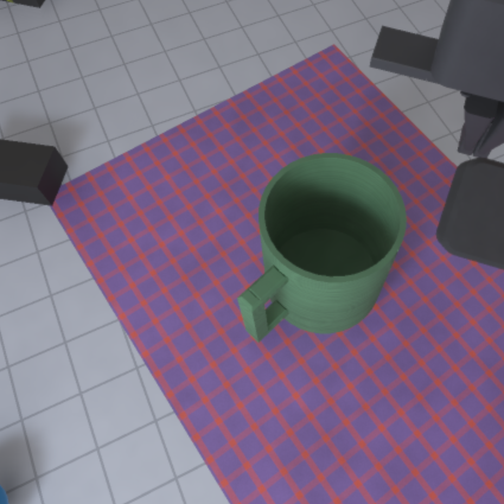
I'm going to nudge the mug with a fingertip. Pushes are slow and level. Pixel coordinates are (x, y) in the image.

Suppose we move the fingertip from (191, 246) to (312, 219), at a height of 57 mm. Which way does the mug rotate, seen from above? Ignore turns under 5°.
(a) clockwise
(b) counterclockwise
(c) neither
a
